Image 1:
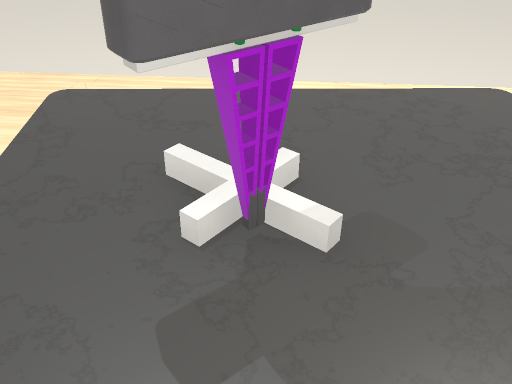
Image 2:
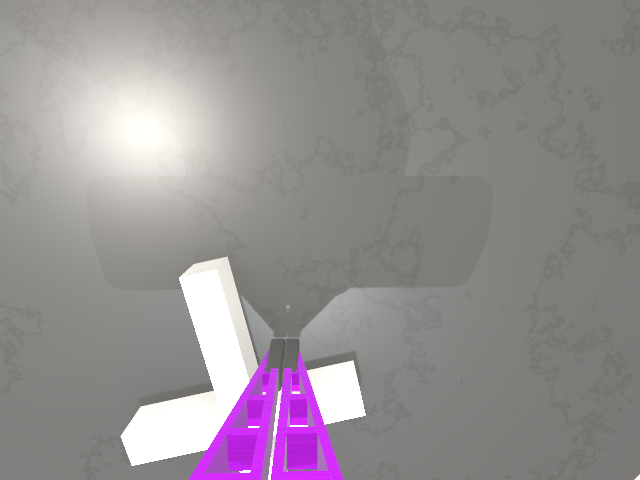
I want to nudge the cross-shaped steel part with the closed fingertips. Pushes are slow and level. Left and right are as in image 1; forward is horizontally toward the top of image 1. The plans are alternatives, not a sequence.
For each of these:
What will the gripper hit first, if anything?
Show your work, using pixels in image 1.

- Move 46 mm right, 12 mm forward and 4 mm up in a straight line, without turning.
Path of the gripper's tip: [253, 224] to [328, 207]
Height above the table: 10 mm to 14 mm
After 12 mm, a finger hits the cross-shaped steel part at [278, 202].
Answer: The cross-shaped steel part

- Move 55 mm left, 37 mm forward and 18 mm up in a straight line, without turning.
Path of the gripper's tip: [253, 224] to [167, 167]
Height above the table: 10 mm to 27 mm
After 15 mm, a finger hits the cross-shaped steel part at [221, 204].
Answer: The cross-shaped steel part

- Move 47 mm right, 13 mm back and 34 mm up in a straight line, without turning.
Path of the gripper's tip: [253, 224] to [341, 189]
Height above the table: 10 mm to 44 mm
Nothing is in the way.
Answer: Nothing

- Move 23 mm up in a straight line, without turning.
Path of the gripper's tip: [253, 224] to [253, 192]
Height above the table: 10 mm to 33 mm
Nothing is in the way.
Answer: Nothing

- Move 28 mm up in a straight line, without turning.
Path of the gripper's tip: [253, 224] to [253, 185]
Height above the table: 10 mm to 38 mm
Nothing is in the way.
Answer: Nothing
